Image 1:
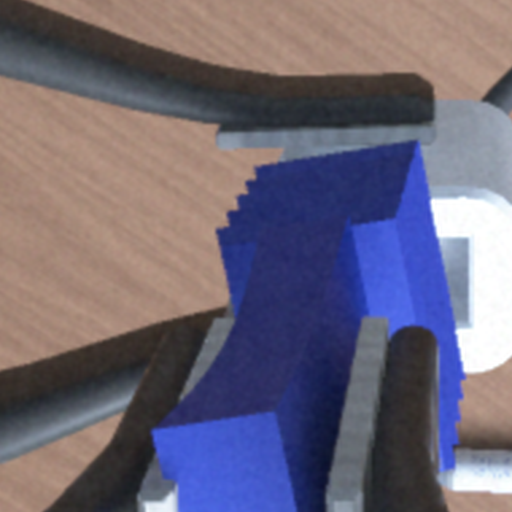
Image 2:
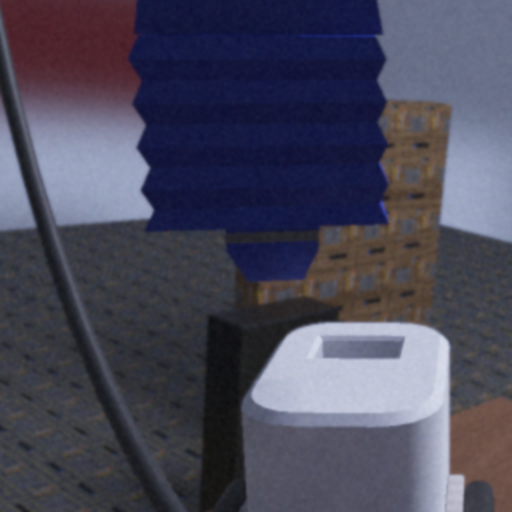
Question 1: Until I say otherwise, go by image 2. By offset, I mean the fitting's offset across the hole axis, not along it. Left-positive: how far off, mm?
9 mm
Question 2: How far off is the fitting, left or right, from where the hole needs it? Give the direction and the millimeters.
9 mm left
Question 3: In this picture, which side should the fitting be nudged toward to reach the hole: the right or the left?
It should be nudged toward the right.
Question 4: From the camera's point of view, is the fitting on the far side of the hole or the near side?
The near side
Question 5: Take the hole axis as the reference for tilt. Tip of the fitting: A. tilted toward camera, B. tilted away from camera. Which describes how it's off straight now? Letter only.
B
